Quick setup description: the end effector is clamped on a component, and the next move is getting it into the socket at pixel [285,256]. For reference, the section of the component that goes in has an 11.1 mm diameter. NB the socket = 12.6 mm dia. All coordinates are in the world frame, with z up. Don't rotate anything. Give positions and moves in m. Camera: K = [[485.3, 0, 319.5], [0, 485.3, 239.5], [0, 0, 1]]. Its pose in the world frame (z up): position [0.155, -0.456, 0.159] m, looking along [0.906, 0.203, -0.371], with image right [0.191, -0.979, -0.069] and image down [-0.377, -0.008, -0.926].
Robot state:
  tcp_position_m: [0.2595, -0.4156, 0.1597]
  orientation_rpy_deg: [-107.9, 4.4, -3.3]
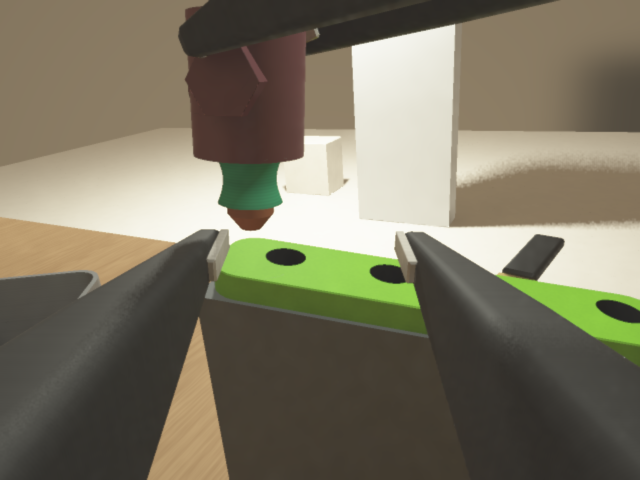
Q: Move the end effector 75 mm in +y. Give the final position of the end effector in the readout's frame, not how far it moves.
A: [0.2595, -0.3406, 0.1597]
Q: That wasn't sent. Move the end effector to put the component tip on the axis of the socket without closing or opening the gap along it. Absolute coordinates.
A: [0.2887, -0.4177, 0.1594]
